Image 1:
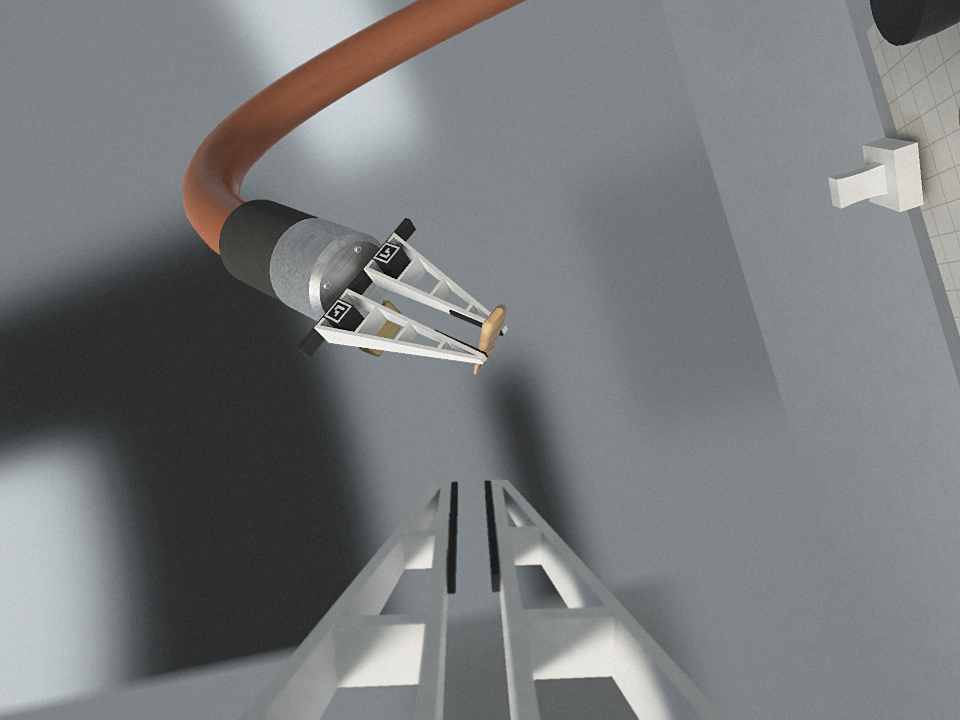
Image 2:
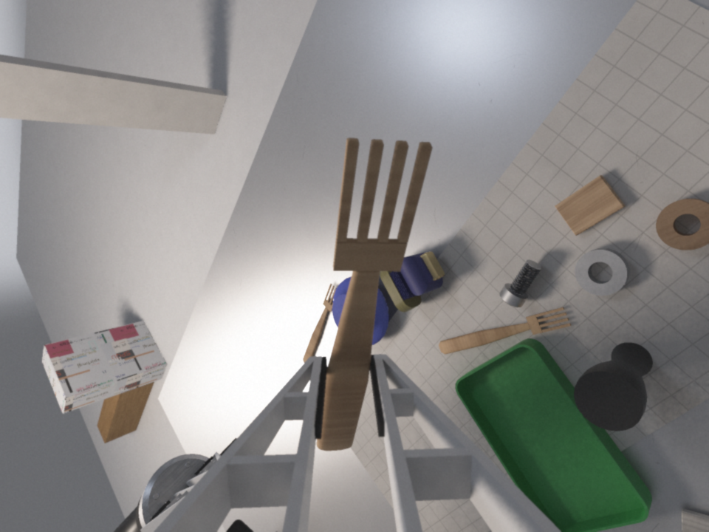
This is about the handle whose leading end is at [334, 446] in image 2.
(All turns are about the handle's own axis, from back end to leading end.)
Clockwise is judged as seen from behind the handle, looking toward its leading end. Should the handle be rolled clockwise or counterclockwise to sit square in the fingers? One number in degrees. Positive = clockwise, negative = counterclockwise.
+4.6
